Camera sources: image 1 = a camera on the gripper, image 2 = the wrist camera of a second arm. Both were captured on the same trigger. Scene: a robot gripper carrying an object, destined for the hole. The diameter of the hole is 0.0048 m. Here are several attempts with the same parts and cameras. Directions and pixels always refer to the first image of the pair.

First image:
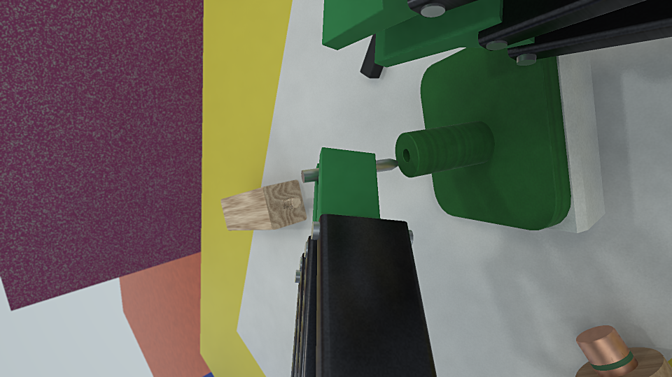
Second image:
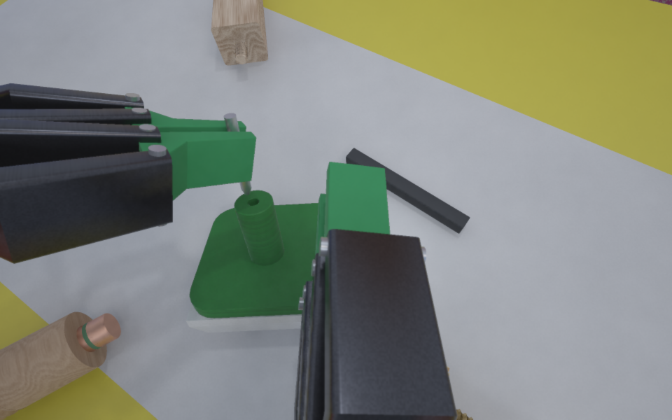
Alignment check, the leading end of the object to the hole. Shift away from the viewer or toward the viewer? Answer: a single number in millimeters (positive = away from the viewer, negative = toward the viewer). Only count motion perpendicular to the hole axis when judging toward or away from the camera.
-2.7

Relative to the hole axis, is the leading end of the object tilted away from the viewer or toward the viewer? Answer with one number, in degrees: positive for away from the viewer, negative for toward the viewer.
0
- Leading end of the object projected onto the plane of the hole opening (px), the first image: (403, 162)

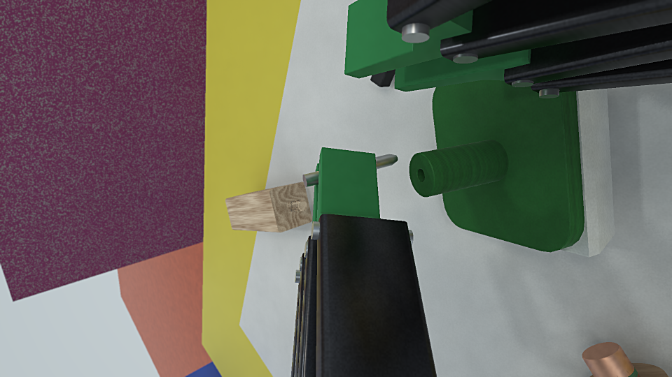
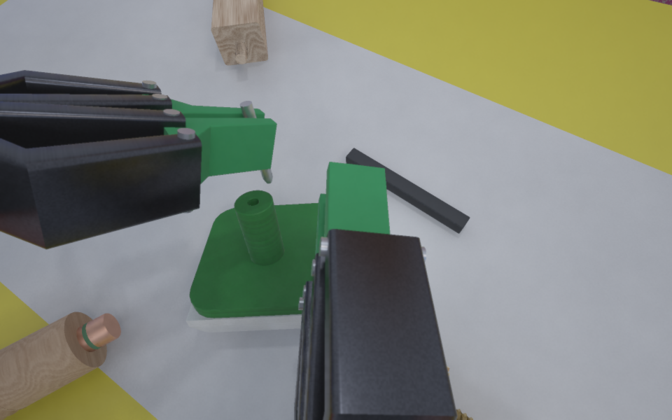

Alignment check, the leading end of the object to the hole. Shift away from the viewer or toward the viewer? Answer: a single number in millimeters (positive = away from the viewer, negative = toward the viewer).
-3.6

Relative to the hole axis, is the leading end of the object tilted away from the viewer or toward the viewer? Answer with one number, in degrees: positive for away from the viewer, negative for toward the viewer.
+1
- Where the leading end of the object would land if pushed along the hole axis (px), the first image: (411, 155)
